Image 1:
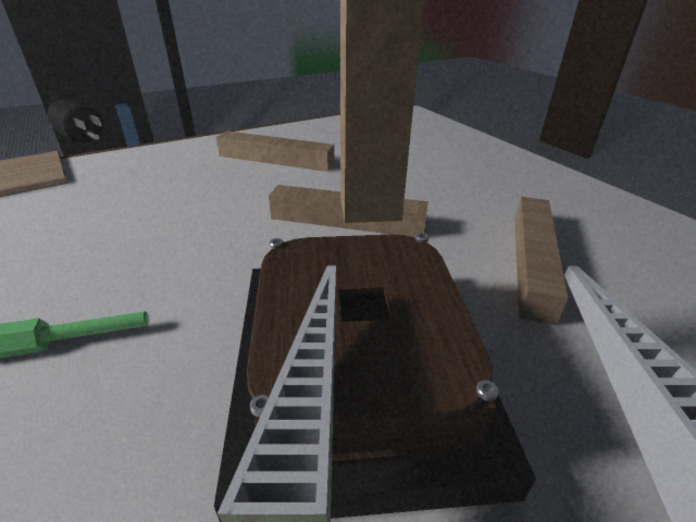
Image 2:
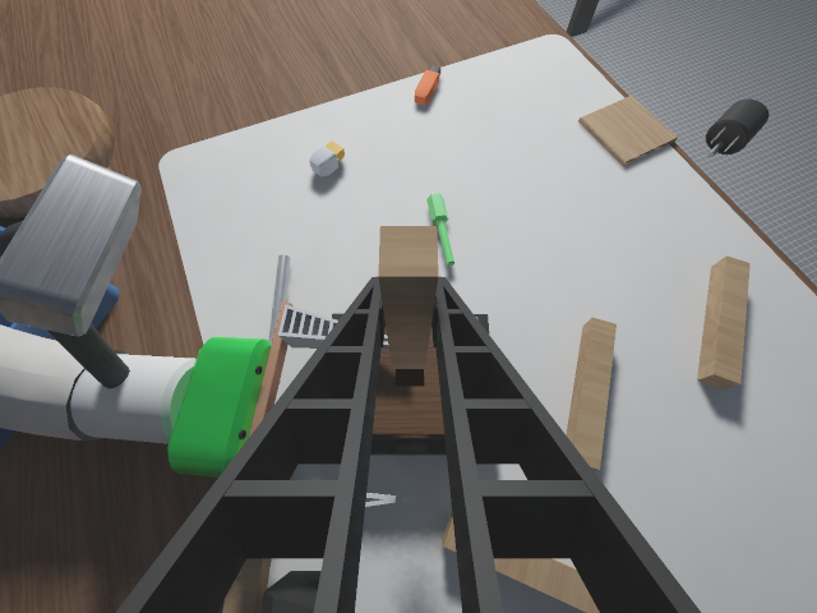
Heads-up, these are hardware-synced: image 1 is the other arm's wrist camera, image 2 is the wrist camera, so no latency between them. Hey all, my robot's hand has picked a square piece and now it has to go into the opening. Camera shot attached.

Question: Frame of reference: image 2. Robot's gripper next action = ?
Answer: Move the square piece 1 mm right. Then slide it straight in.
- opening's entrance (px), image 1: (364, 303)
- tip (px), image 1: (369, 208)
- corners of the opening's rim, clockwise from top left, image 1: (338, 289), (384, 287), (392, 319), (341, 322)
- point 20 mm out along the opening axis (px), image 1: (366, 257)
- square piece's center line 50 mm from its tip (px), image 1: (378, 14)
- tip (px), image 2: (408, 352)
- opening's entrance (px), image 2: (409, 371)
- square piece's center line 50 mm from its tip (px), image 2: (408, 314)
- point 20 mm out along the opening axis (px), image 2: (409, 362)
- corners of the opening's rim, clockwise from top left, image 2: (395, 357), (423, 358), (424, 386), (395, 386)
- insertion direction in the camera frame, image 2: [0.00, 0.41, 0.91]
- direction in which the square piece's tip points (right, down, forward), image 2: [0.00, 0.41, 0.91]
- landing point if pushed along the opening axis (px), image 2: (408, 372)
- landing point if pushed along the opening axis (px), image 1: (365, 305)
